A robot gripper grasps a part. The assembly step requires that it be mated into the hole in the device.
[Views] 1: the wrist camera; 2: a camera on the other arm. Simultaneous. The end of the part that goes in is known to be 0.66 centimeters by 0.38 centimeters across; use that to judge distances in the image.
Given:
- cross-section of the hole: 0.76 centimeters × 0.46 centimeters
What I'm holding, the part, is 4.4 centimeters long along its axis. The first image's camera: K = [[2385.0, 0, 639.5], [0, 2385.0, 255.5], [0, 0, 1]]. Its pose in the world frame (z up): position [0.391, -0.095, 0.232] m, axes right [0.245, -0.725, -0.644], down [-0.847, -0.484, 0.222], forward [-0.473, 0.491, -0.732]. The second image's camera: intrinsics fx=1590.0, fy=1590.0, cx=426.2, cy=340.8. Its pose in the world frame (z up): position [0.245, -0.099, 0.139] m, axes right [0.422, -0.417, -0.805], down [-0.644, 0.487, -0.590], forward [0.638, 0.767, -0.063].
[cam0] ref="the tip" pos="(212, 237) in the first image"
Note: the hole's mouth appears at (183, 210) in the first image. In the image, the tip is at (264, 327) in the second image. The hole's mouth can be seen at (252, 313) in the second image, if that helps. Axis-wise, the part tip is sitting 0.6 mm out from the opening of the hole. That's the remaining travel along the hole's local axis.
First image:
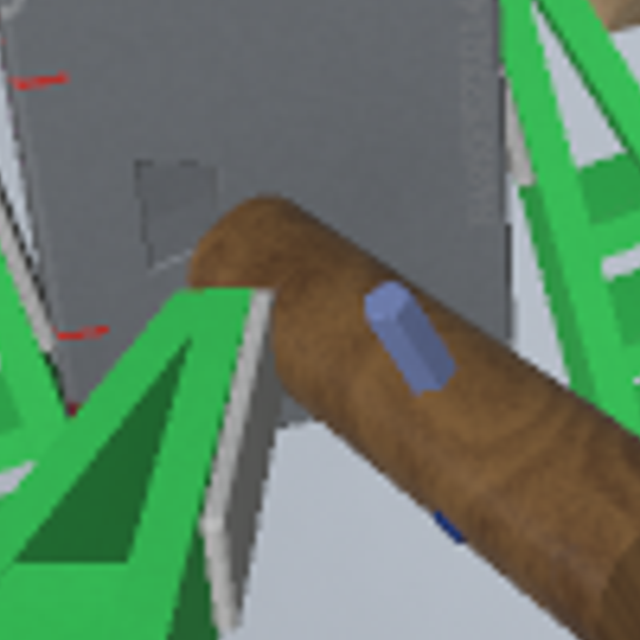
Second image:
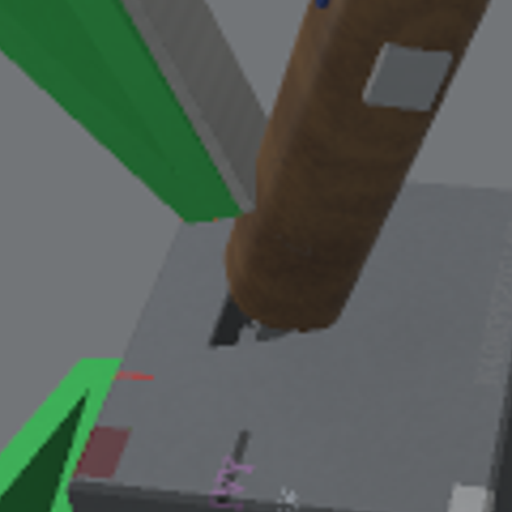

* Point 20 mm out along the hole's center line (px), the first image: (242, 400)
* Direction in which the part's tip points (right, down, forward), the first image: [-0.64, -0.40, 0.66]
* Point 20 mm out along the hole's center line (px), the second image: (219, 96)
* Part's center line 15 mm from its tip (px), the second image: (323, 182)
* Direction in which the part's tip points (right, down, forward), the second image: [-0.34, 0.65, 0.68]
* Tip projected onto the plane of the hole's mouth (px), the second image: (265, 332)
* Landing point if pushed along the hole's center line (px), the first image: (211, 232)
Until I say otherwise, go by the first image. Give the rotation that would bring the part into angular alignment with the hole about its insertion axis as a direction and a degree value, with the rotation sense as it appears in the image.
clockwise 23.3 deg
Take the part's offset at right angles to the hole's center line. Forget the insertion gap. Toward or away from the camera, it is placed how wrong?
Too far away from the camera
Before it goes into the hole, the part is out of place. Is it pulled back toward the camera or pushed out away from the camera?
Pushed out
